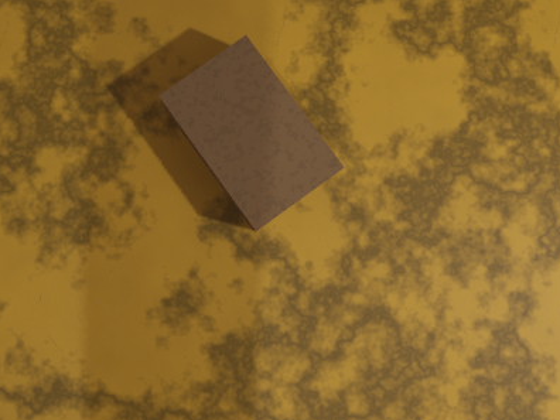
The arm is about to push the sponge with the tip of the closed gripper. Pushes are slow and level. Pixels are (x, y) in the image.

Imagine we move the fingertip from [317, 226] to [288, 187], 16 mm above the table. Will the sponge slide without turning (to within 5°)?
Yes
